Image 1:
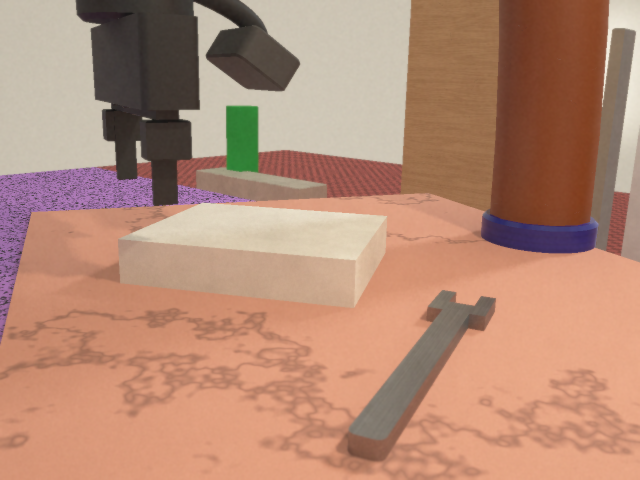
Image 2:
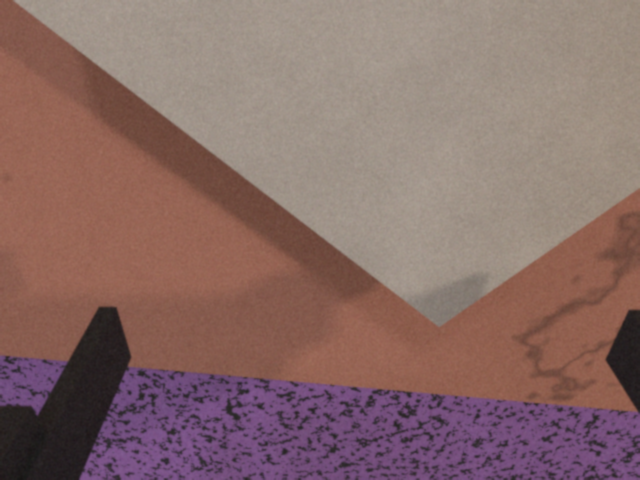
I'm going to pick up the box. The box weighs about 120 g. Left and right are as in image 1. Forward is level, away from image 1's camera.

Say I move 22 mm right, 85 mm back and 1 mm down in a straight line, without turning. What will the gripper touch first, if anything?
Nothing
